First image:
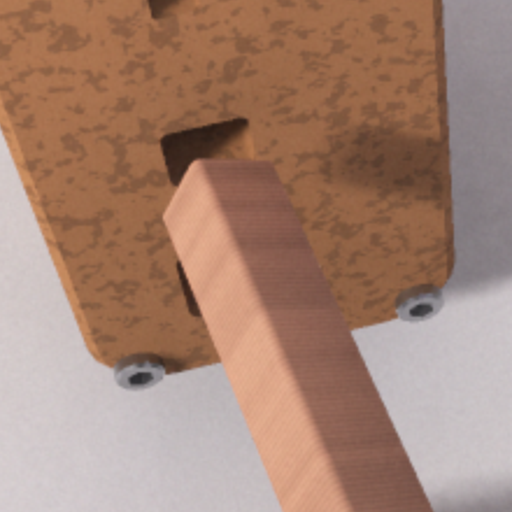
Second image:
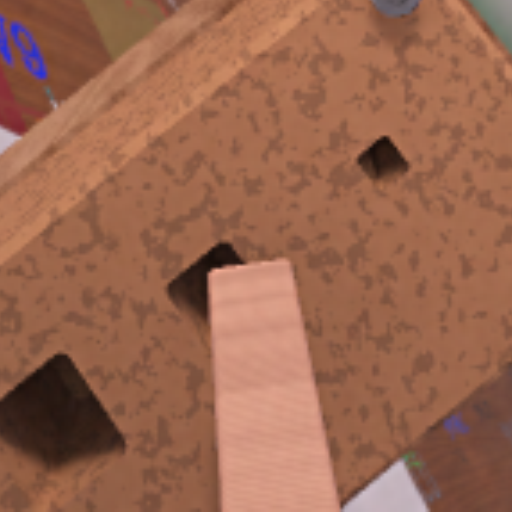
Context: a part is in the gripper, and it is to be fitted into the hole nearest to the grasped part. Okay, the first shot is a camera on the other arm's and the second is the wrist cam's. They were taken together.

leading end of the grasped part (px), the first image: (217, 191)
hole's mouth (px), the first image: (209, 152)
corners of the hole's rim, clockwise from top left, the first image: (158, 136), (248, 115), (258, 168), (172, 188)
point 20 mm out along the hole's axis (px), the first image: (245, 303)
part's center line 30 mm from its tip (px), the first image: (319, 424)
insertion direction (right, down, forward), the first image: [-0.26, -0.79, 0.56]
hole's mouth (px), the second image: (218, 297)
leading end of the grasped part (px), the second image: (254, 307)
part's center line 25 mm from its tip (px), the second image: (277, 487)
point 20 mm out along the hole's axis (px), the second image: (208, 398)
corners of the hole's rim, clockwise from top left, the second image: (162, 288), (225, 236), (275, 307), (212, 359)
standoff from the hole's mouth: 9.5 mm
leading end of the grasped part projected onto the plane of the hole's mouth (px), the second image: (255, 266)
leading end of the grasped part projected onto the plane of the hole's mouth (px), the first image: (201, 121)
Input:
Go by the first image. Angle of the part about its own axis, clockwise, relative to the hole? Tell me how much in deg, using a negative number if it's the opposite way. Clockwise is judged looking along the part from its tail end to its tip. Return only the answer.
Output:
31
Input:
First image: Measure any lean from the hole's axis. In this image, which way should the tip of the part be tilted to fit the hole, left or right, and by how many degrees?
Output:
Right, 8 degrees
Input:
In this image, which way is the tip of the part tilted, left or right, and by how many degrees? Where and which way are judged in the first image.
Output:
Left, 8 degrees
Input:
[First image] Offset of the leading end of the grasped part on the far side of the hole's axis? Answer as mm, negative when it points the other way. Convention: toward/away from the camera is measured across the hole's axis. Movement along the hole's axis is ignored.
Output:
-5.8
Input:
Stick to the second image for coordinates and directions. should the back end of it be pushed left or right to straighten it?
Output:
left
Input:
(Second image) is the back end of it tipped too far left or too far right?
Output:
right
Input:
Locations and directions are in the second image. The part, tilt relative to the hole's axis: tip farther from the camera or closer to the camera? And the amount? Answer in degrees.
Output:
closer, 5 deg
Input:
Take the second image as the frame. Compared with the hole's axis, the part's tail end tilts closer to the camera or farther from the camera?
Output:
farther
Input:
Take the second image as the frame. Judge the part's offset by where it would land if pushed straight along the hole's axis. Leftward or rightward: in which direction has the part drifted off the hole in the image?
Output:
Rightward
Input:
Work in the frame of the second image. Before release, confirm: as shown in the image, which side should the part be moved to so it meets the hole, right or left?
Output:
Left
